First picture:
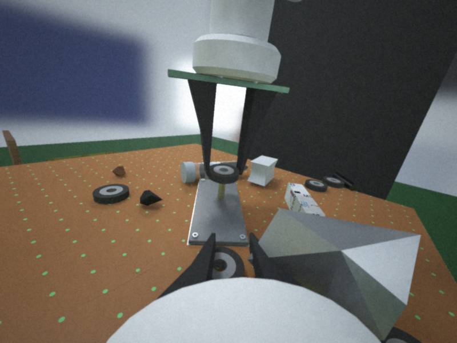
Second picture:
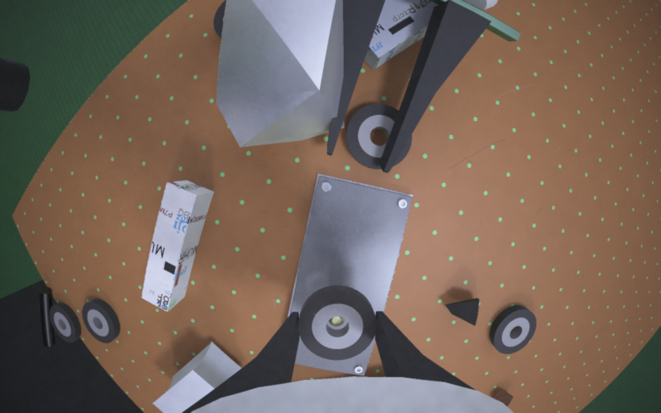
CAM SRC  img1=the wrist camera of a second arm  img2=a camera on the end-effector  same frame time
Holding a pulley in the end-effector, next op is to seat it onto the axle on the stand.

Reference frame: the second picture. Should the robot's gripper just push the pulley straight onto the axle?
Yes. It's lined up and straight, so push it straight on.
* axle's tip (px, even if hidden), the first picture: (223, 176)
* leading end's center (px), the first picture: (223, 176)
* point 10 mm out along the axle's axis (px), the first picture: (223, 169)
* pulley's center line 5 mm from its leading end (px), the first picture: (223, 172)
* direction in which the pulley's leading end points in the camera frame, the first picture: [-0.11, 0.90, 0.42]
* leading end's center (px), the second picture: (337, 319)
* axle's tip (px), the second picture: (336, 320)
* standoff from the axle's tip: 0.3 mm
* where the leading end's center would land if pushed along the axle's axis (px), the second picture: (337, 319)
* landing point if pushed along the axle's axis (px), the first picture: (223, 176)
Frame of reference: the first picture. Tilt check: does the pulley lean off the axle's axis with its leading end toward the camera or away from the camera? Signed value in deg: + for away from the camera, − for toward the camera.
0.1
